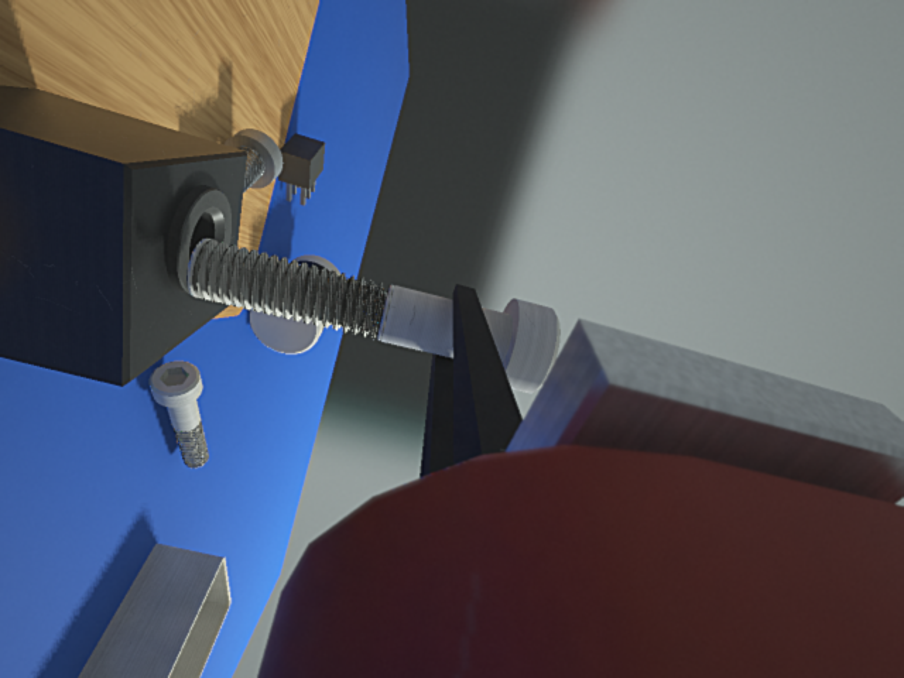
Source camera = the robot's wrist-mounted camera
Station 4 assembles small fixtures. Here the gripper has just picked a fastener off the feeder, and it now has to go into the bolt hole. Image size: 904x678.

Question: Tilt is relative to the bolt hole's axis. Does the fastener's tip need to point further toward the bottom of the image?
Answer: No

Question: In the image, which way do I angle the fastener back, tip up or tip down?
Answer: Tip up

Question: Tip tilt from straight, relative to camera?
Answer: 2° toward the camera.

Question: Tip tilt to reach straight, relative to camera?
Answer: 2° away from the camera.

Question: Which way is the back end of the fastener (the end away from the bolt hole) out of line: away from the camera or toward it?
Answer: Away from the camera

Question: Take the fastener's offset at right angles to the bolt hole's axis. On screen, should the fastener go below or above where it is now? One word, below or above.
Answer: above

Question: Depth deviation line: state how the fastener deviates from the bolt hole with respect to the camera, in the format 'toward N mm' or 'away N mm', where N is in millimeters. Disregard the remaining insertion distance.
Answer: toward 14.1 mm
